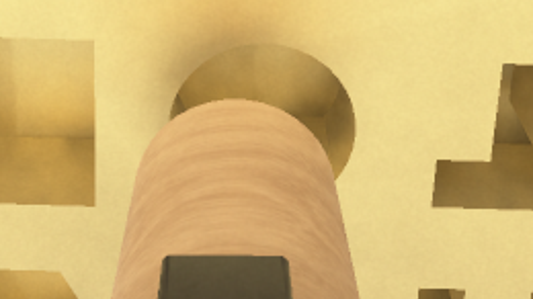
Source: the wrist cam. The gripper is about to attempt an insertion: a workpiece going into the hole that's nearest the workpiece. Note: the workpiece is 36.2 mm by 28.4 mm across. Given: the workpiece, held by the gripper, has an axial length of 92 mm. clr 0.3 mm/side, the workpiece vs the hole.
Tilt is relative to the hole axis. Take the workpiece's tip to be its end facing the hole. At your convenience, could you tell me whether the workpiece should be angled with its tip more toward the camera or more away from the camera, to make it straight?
Toward
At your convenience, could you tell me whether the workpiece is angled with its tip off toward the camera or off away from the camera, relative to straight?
Away
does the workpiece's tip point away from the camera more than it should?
yes
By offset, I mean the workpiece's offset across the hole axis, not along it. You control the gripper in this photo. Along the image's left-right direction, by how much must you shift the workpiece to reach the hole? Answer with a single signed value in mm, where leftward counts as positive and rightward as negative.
-5.6 mm
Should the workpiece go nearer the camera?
Yes
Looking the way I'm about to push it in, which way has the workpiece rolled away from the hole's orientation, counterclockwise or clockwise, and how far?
Counterclockwise, 6°.
